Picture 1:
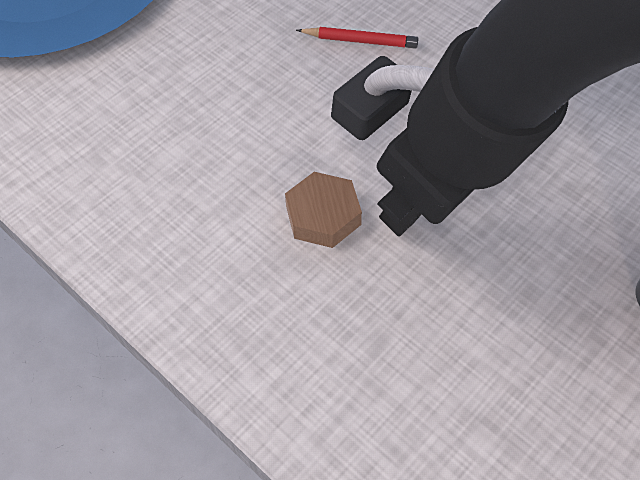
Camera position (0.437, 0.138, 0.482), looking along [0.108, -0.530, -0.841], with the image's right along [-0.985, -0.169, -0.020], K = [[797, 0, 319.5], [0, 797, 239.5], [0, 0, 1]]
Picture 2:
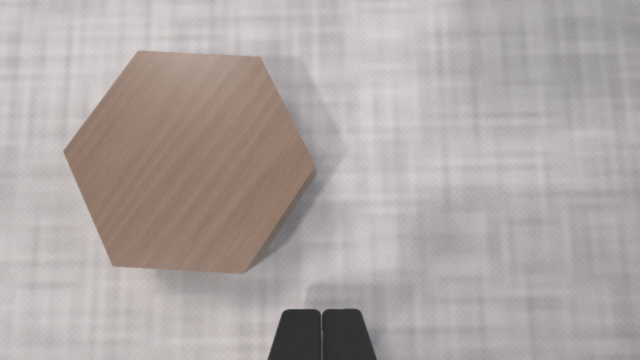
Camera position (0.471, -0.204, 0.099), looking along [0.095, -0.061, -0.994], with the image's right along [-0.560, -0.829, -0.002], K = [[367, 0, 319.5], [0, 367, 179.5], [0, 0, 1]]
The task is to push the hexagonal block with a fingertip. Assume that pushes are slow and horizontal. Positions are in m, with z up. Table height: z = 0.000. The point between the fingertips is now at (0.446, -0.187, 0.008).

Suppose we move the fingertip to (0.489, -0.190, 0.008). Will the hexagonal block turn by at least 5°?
No.

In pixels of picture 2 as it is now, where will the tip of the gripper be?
(232, 194)

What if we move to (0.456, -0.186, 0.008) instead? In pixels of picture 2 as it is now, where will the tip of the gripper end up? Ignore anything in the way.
(292, 315)
